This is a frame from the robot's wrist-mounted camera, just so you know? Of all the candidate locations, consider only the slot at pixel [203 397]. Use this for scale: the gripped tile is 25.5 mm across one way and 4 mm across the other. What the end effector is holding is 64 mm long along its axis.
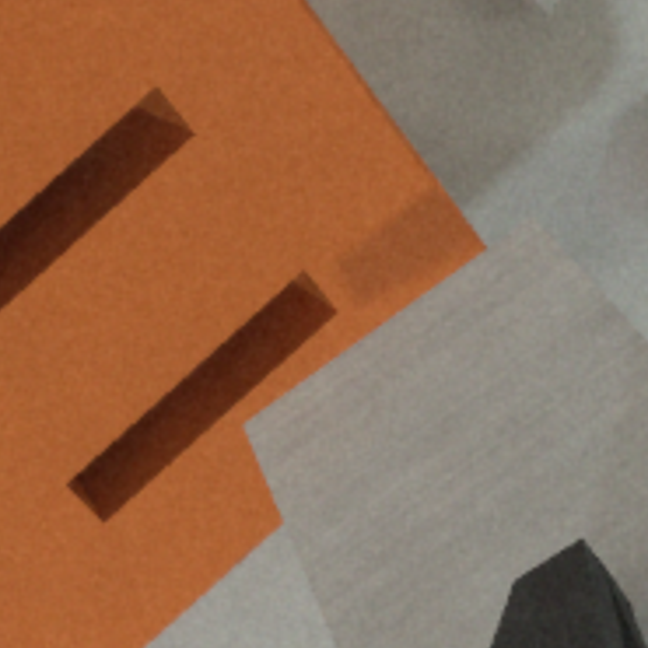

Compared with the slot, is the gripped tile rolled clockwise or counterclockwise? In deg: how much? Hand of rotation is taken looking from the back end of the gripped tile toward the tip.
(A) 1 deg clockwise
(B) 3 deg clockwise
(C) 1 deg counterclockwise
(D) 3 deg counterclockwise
B

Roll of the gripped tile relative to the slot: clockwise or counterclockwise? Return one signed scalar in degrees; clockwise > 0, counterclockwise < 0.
3

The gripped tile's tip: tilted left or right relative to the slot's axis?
right

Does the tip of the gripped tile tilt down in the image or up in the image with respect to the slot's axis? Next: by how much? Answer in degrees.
up, 10 deg

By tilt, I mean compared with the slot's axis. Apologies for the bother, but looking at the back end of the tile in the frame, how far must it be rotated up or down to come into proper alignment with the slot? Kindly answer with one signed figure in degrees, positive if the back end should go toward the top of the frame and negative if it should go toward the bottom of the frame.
+10°

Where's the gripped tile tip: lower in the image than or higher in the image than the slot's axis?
higher

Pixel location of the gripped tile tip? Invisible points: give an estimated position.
[399, 341]

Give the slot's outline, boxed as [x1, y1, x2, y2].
[65, 269, 338, 523]

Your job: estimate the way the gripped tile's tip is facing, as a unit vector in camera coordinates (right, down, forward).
[-0.25, -0.55, 0.79]

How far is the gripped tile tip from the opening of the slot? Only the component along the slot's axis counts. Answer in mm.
19.1 mm

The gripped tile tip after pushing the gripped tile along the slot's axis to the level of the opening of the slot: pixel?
[327, 295]
